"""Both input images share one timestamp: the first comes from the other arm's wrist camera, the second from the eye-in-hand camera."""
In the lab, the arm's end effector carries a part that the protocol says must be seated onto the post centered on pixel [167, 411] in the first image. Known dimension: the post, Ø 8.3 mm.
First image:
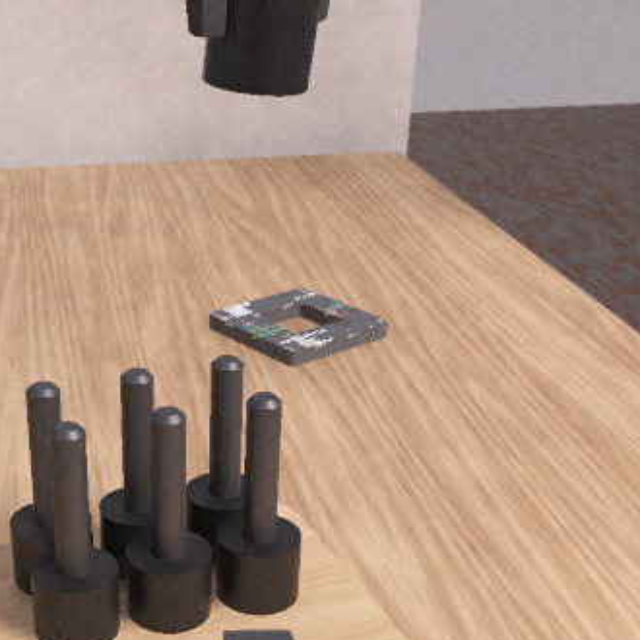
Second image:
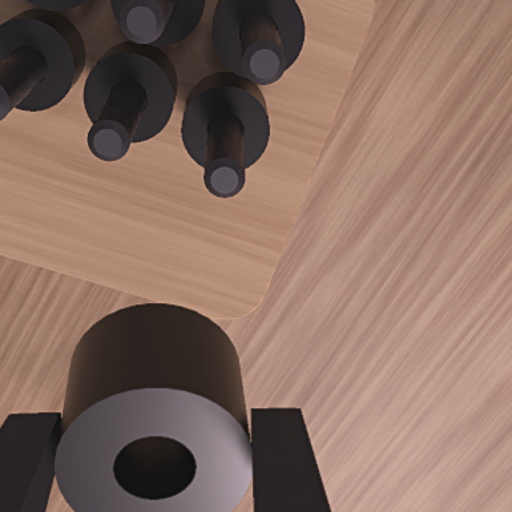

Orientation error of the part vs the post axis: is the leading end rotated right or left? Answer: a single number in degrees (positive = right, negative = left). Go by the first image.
-6
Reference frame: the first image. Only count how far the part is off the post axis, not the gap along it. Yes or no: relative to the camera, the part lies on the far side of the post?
Yes
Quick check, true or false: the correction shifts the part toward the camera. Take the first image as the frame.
True
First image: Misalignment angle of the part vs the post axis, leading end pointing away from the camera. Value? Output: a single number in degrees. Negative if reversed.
1
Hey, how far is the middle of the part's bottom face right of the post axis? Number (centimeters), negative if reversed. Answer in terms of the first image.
1.74
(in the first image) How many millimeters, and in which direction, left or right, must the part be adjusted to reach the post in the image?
17.4 mm, left
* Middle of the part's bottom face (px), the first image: (254, 84)
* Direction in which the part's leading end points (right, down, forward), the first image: [-0.08, 0.86, 0.50]
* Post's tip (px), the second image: (107, 142)
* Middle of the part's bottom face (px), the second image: (155, 375)
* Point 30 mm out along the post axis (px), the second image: (83, 193)
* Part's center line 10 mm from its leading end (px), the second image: (155, 426)
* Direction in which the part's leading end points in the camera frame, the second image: [-0.08, -0.49, 0.87]
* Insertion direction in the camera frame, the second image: [-0.01, -0.42, 0.91]
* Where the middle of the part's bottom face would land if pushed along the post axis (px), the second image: (183, 191)
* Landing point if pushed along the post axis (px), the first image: (244, 408)
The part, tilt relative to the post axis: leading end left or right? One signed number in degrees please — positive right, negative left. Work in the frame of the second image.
-5
